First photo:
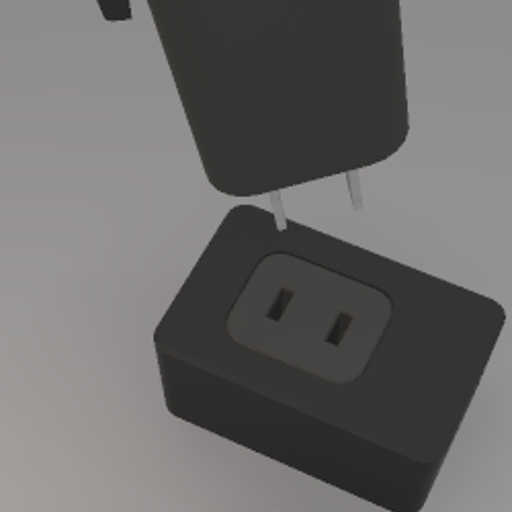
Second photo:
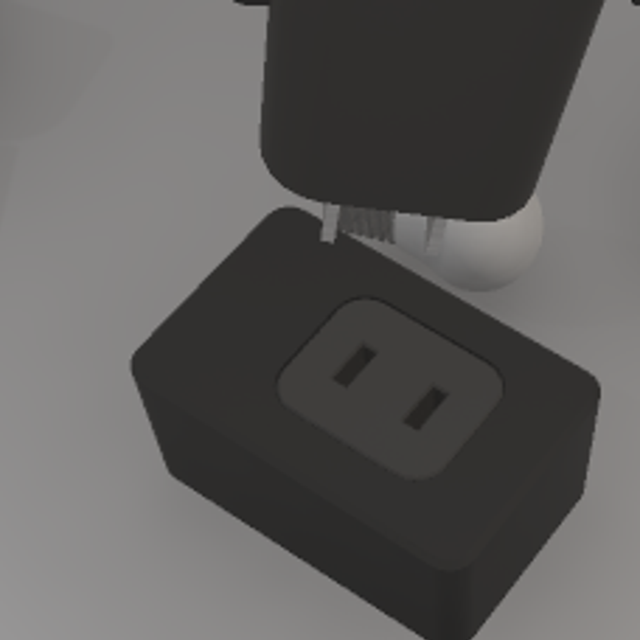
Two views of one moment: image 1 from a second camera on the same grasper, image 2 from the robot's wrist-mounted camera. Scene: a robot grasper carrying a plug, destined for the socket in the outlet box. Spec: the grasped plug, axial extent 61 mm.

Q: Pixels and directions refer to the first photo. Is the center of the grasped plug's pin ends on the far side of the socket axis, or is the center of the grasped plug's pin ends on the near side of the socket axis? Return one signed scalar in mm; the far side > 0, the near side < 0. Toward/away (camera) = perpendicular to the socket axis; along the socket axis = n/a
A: 0

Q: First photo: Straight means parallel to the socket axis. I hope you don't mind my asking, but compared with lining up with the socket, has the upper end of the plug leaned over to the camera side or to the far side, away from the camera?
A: Far side

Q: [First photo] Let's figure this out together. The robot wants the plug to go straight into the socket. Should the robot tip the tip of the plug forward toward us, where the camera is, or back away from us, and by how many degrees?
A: Back away from us, 2 degrees.

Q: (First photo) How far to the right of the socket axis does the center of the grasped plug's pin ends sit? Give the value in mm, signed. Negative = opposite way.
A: 0

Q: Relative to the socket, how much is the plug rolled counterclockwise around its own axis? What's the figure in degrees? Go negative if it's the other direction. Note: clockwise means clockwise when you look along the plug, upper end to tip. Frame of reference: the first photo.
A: 35

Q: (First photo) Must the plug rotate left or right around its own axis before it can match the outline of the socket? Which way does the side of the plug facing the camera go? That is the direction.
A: left

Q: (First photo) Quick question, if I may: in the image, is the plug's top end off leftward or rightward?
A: It is off 11° leftward.
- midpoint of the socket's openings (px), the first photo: (309, 315)
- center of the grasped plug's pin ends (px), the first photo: (317, 207)
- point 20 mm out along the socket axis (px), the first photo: (314, 251)
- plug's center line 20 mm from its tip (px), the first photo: (298, 112)
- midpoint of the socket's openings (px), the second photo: (389, 385)
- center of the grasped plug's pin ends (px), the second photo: (380, 228)
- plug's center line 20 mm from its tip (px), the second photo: (404, 112)
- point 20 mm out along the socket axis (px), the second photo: (383, 294)
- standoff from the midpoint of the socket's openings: 32 mm
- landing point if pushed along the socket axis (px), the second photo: (391, 384)
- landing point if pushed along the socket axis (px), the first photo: (308, 316)
